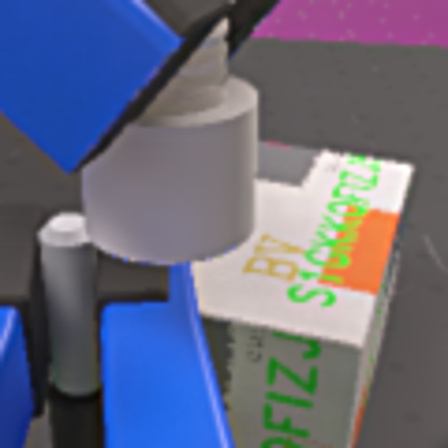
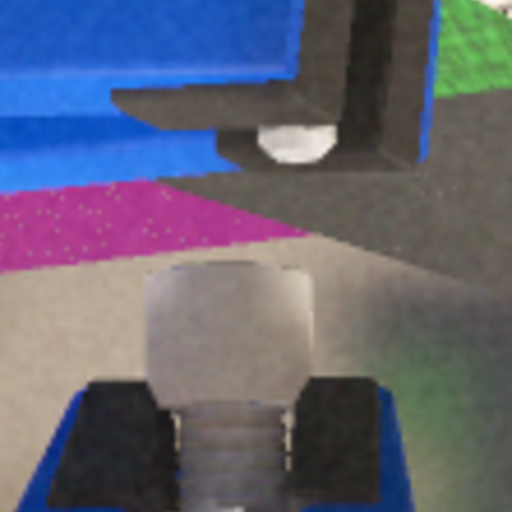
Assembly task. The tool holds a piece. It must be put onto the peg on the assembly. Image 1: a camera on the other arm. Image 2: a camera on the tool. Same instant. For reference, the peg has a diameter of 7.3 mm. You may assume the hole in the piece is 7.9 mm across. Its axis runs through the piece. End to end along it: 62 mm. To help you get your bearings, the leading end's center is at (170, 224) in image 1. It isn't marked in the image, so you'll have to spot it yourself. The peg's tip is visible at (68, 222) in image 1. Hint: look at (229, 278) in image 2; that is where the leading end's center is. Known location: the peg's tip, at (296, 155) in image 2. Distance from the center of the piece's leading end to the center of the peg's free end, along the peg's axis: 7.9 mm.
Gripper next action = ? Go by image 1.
Move the piece 11.6 mm left and 17.2 mm to the far side. Then guide it straight on.
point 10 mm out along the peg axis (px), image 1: (61, 148)
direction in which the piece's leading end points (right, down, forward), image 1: [-0.01, 0.91, 0.41]
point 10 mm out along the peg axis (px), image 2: (296, 259)
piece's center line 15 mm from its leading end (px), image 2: (231, 415)
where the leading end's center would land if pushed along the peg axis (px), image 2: (229, 207)
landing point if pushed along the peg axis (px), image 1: (172, 288)
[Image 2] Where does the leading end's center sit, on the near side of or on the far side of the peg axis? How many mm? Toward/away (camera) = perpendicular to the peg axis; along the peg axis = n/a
19.6 mm to the far side
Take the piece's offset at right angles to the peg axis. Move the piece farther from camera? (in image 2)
No
